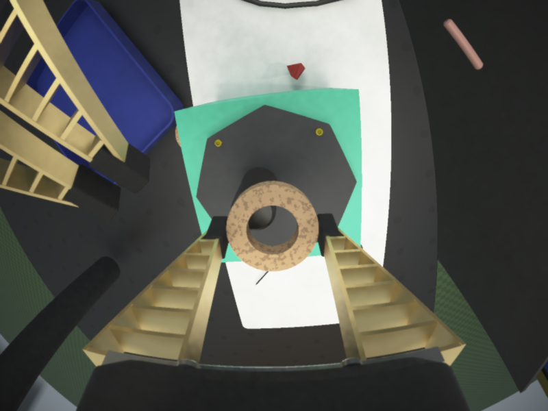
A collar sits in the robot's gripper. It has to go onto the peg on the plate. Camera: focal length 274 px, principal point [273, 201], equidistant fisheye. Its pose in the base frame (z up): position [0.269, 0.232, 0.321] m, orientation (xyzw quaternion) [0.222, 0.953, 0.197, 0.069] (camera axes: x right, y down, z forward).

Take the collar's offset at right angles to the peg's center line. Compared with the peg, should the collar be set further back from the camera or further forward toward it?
Further forward
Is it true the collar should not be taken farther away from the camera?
Yes
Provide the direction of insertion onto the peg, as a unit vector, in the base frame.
[0.00, 0.00, -1.00]
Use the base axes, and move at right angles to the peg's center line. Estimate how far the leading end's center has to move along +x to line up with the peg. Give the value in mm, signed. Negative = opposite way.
8.1
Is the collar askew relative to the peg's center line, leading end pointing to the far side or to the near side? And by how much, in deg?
Far side, 10°
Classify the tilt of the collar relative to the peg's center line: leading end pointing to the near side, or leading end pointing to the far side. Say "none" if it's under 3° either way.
Far side
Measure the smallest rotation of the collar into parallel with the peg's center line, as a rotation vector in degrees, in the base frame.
[-8, 6, 0]
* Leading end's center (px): [272, 223]
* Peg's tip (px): [252, 212]
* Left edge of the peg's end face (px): [233, 209]
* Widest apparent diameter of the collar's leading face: 85 px
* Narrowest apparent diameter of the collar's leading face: 80 px
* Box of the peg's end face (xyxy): [233, 194, 272, 229]
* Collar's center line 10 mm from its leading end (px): [272, 230]
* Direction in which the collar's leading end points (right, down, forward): [0.00, -0.25, 0.97]
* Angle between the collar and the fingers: 12°
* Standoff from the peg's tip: 5.8 mm
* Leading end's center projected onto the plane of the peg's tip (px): [273, 218]
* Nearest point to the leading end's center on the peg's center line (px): [251, 217]
